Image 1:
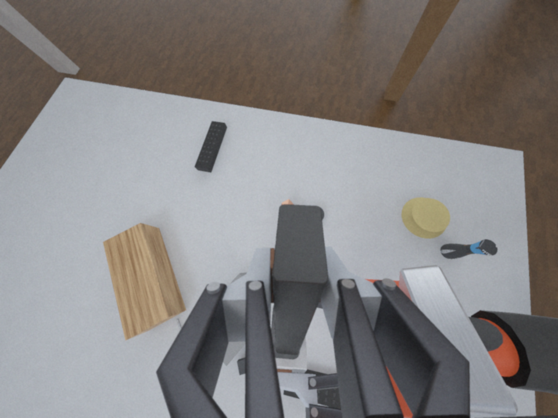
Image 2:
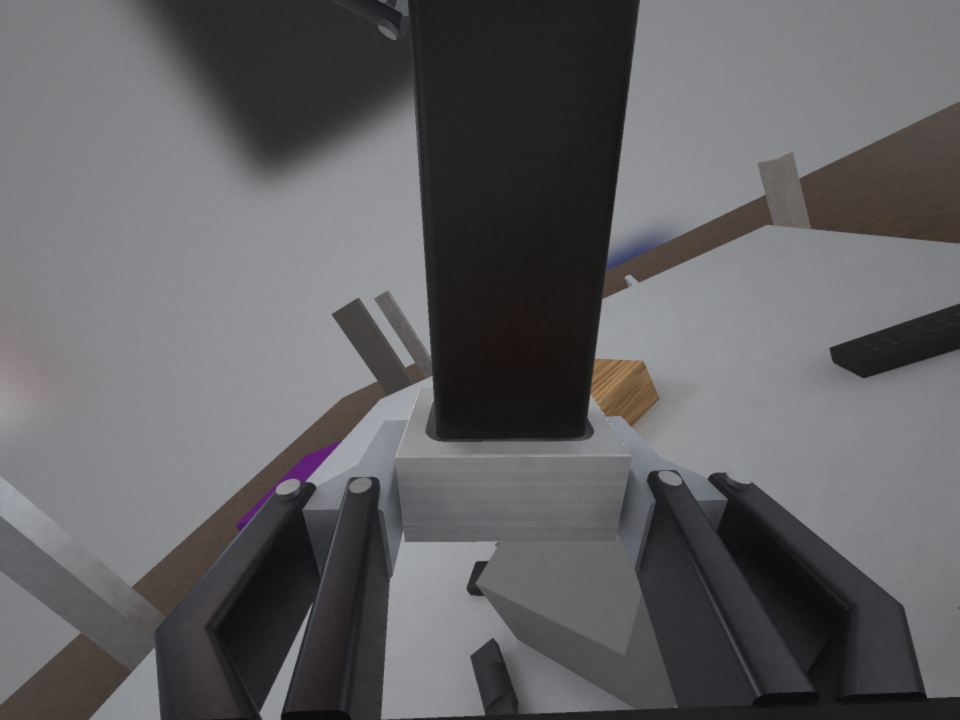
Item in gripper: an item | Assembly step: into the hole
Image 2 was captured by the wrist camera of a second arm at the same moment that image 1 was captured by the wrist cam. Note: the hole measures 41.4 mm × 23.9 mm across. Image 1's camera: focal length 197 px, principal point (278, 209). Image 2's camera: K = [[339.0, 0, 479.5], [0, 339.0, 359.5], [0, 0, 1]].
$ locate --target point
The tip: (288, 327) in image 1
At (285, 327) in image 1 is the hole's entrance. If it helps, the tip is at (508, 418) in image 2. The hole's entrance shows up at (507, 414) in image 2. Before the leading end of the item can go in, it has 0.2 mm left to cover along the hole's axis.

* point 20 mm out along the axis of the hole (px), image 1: (286, 320)
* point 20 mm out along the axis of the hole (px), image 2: (509, 343)
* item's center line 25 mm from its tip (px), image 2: (510, 324)
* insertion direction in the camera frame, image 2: [0.00, 0.93, 0.37]
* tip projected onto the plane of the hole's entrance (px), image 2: (508, 419)
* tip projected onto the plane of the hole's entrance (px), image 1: (288, 327)
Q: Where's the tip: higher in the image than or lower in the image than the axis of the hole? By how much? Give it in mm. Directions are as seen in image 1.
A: 0.1 mm lower
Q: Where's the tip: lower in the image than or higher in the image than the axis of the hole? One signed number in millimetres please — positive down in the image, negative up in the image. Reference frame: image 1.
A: 0.1
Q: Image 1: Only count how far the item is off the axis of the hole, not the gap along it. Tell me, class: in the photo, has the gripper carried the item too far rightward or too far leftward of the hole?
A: It has carried it too far rightward.
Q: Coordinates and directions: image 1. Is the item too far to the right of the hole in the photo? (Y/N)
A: Y
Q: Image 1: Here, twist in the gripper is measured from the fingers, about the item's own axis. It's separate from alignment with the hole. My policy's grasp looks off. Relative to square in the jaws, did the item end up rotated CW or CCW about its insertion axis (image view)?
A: CW
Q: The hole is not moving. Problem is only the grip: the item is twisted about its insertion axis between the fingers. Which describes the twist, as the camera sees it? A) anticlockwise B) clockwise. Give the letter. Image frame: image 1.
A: B
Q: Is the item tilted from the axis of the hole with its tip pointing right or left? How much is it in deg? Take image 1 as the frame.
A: 0.0°
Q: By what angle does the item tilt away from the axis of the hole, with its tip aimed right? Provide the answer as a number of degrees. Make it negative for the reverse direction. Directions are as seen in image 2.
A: 0.2
